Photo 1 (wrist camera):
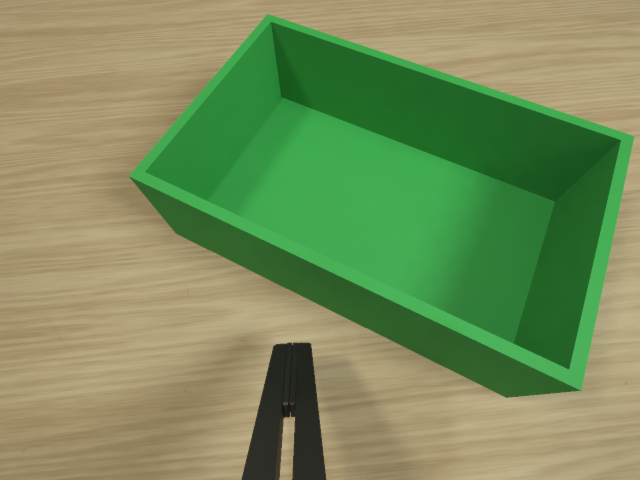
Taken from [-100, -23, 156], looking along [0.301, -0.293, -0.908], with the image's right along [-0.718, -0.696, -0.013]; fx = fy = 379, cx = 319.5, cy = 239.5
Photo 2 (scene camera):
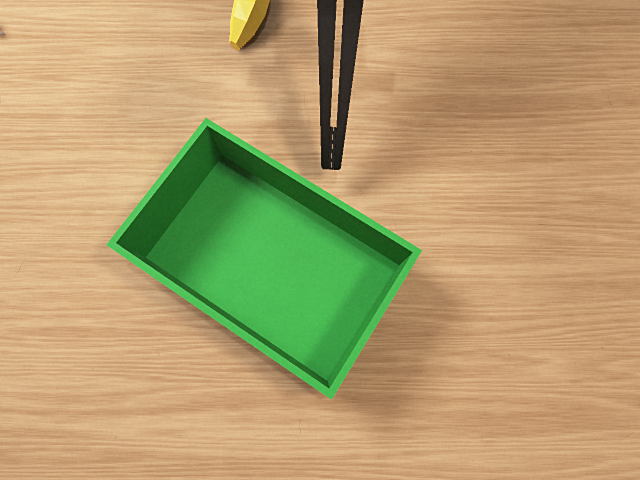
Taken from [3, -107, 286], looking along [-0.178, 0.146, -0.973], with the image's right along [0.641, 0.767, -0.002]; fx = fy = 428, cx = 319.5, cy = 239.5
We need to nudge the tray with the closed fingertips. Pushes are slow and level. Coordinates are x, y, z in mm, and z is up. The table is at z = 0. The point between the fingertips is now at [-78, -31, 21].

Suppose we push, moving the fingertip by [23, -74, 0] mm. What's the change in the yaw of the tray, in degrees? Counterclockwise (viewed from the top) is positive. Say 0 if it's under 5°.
0

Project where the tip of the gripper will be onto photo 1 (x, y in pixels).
[380, 179]

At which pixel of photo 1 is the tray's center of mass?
[375, 198]

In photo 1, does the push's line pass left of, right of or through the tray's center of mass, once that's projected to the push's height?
Through it

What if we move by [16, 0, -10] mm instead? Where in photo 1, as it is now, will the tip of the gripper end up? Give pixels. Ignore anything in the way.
[266, 322]
